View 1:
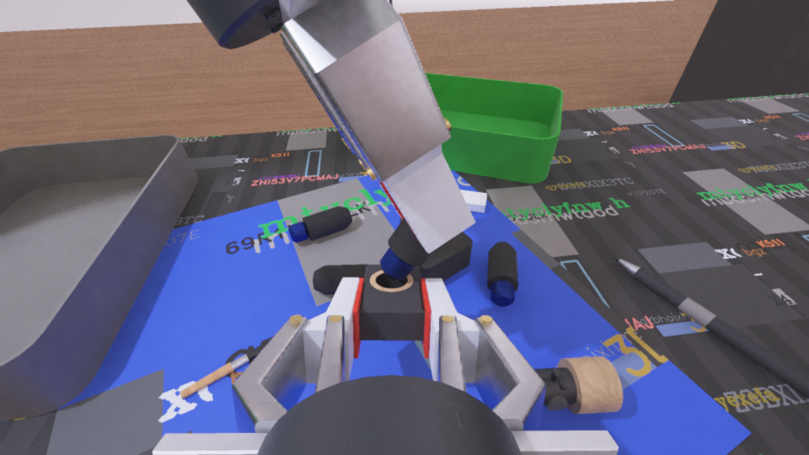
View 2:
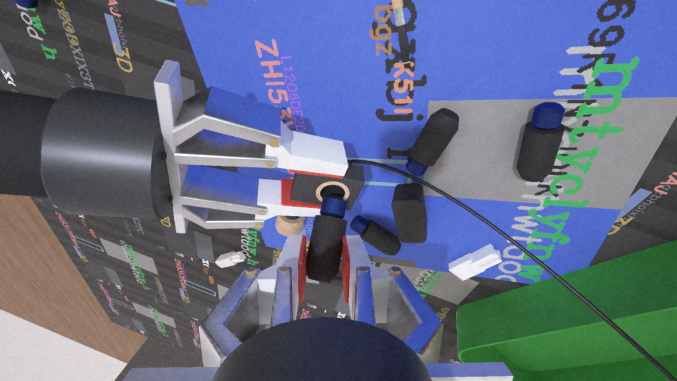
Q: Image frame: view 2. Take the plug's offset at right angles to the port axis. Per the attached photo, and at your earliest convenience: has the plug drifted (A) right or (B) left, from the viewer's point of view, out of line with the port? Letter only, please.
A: A
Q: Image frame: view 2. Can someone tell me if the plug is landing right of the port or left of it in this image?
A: It's landing right of it.
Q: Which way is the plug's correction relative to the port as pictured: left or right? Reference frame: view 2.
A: Left
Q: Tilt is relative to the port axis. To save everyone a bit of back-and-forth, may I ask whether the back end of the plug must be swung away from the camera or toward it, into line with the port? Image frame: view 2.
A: Toward
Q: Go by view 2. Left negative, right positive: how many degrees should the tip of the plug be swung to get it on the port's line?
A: -12°
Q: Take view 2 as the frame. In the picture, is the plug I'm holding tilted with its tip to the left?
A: No
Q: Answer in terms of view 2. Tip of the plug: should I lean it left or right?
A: Left.
